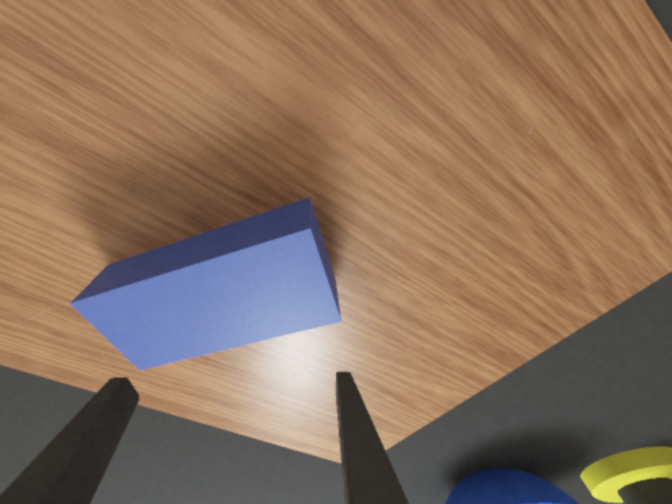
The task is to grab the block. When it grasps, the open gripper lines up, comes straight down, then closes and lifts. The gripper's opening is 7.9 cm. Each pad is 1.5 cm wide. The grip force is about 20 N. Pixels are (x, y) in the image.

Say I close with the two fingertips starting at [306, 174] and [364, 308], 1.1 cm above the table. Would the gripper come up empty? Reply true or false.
true
